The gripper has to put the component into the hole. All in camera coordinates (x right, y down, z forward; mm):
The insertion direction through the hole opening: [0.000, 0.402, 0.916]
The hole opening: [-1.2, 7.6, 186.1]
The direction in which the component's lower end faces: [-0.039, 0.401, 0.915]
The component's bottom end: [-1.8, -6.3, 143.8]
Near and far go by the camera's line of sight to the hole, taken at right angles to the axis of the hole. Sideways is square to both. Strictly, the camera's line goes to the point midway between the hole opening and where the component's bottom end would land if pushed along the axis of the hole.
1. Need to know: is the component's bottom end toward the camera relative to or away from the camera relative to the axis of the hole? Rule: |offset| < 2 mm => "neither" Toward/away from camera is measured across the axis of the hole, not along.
toward

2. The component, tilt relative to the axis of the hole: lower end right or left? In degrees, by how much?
left, 2°

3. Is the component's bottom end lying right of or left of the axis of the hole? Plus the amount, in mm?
left, 0.7 mm
